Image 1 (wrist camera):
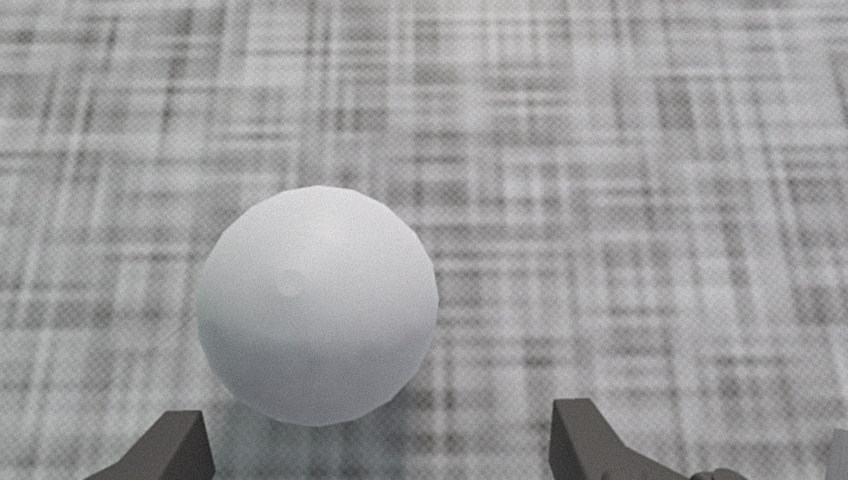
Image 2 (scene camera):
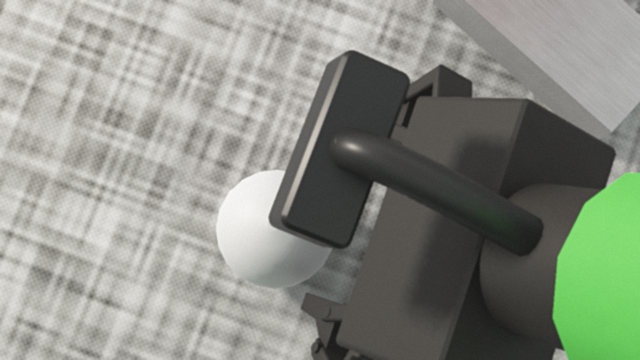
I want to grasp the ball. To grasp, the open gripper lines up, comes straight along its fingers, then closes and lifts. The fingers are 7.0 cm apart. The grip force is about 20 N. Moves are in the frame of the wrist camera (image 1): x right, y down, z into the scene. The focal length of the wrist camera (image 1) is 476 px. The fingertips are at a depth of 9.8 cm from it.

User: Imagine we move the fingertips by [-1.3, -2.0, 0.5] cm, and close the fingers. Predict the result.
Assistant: It's held firmly, and lifts cleanly.
